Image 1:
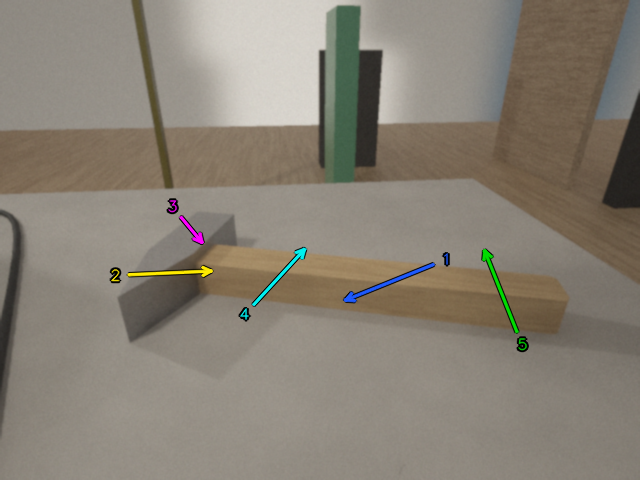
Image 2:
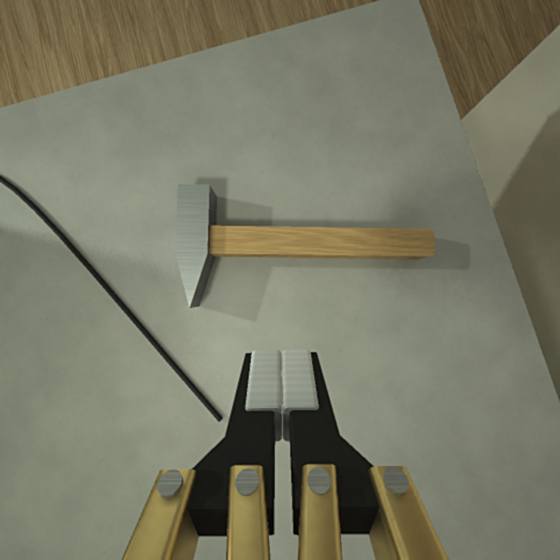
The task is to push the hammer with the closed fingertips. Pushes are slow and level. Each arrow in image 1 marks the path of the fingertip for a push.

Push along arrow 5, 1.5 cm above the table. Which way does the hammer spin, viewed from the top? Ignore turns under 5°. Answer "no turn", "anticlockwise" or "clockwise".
anticlockwise
